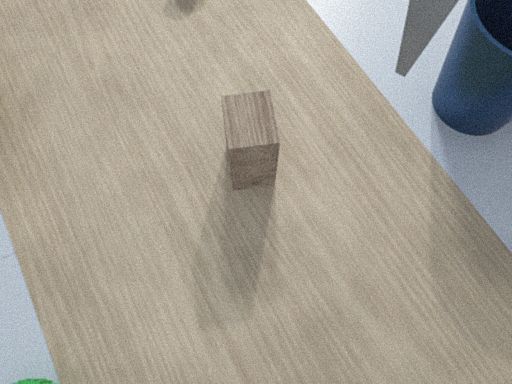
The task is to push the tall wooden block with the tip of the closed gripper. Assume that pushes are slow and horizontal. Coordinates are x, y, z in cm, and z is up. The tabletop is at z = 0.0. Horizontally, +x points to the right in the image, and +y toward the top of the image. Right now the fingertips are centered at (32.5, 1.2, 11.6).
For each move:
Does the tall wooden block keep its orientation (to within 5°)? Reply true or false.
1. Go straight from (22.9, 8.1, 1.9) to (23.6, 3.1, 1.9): false
